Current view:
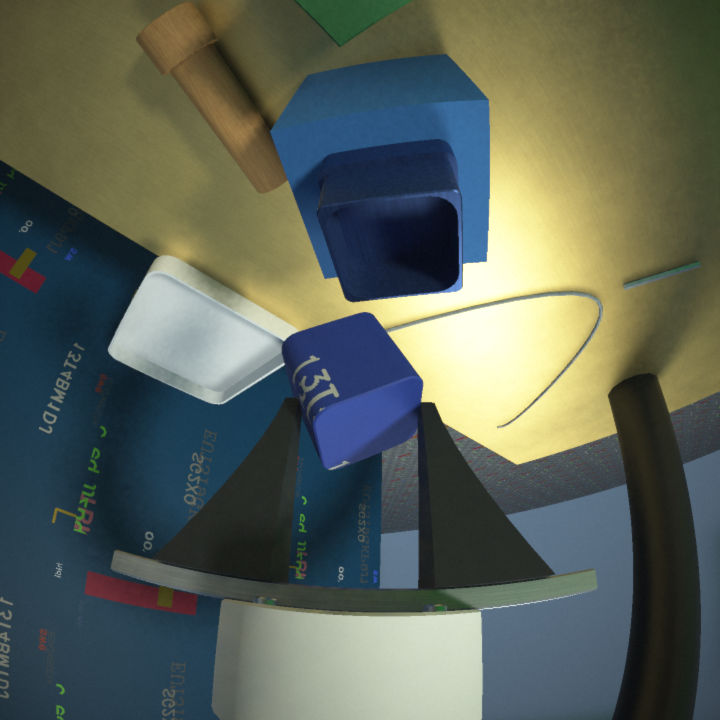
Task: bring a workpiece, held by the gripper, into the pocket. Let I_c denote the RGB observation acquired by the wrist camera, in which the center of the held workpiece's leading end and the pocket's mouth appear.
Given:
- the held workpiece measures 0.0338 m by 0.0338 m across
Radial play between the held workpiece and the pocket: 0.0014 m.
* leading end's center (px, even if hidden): (332, 358)
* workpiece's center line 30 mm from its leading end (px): (368, 422)
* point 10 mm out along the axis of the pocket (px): (398, 276)
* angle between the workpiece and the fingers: 27°
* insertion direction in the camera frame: [0.03, -0.83, 0.56]
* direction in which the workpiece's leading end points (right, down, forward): [-0.40, -0.64, 0.65]
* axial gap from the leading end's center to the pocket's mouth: 12.2 mm
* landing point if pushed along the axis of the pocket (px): (335, 331)

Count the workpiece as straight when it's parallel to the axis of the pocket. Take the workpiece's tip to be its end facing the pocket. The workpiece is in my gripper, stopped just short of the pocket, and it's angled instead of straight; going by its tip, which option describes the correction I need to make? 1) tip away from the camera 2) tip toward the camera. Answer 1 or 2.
2

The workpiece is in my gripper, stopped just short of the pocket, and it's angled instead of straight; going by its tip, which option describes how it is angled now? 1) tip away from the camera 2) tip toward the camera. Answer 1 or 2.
1

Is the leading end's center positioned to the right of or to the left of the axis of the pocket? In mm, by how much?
left, 19.0 mm

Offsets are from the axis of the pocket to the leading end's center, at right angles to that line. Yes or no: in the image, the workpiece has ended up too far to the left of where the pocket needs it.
Yes

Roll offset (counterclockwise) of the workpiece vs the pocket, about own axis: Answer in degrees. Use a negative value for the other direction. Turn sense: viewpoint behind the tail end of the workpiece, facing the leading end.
-11

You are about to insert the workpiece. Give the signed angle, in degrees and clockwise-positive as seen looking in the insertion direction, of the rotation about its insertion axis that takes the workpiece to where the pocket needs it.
-11°

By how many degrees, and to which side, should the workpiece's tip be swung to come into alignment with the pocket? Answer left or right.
25 degrees, right

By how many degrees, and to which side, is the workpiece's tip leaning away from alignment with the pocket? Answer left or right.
25 degrees, left

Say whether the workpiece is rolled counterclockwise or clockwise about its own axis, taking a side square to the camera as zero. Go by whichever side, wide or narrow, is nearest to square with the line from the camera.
clockwise

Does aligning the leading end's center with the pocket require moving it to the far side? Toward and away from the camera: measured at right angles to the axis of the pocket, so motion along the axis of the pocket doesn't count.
no

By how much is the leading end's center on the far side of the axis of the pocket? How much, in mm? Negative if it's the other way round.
38.4
